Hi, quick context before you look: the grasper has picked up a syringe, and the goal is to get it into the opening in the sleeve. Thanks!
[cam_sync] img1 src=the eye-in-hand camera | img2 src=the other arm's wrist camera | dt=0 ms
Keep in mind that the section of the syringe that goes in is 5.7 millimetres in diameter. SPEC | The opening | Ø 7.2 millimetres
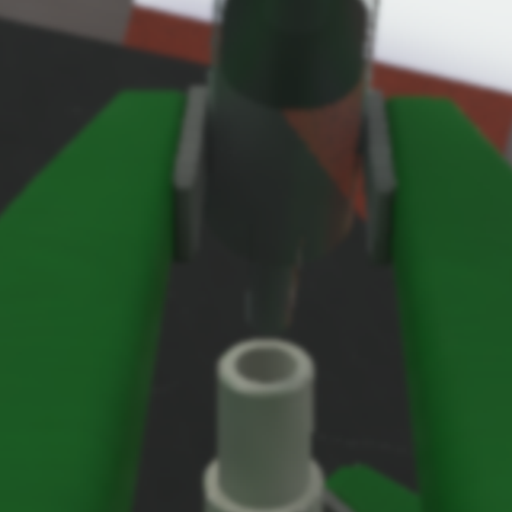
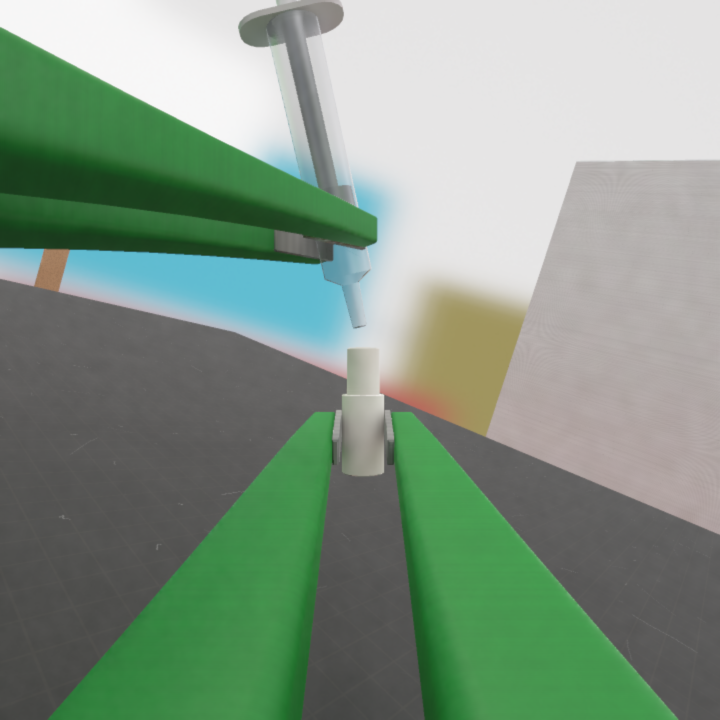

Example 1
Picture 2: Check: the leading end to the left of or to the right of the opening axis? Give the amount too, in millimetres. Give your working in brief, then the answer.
Leading end at (359, 326), opening at (363, 348)
Gap along the axis ≈ 6.9 mm
Pushed straight in, it lands at (359, 347)
Its miss has a component of 3.2 px left
Scale that way ≈ 3.07 px/mm
Offset = 3.2 / 3.07 = 1.0 mm
Answer: left, 1.0 mm

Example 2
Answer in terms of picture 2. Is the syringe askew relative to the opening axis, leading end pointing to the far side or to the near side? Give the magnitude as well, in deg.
far side, 13°

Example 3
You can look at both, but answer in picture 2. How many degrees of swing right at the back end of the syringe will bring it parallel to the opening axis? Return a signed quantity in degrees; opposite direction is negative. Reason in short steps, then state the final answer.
Leading end at (359, 326)
50 mm back along its center line: (324, 168)
If it were straight, that would be at (359, 176)
The difference has a component of 34.2 px left
At about 3.14 px/mm, that's 34.2 / 3.14 = 10.9 mm
Its back end leans asin(10.9 / 50) = 13° that way, so its leading end points right
Answer: 13
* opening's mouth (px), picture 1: (265, 364)
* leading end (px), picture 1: (269, 318)
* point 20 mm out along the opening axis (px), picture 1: (269, 204)
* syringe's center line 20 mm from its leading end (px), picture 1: (280, 188)
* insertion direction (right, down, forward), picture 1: [-0.03, 0.96, 0.28]
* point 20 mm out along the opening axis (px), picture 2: (363, 287)
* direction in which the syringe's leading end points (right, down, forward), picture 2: [0.22, 0.96, 0.18]
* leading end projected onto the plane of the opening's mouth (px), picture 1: (268, 372)

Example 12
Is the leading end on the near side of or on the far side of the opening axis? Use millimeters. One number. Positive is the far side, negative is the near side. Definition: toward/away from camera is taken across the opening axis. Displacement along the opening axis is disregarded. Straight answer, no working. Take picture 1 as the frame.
-1.5

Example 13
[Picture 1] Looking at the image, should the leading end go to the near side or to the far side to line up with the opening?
far side
